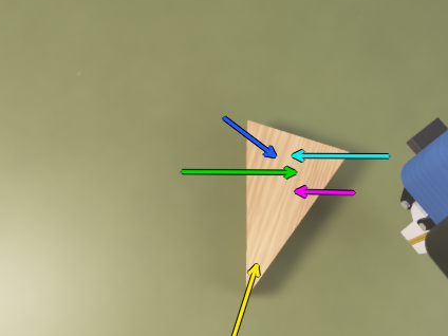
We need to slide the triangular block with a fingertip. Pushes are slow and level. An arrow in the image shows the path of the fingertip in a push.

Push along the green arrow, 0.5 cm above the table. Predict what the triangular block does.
It slides, and turns clockwise by about 45° (seen from above).
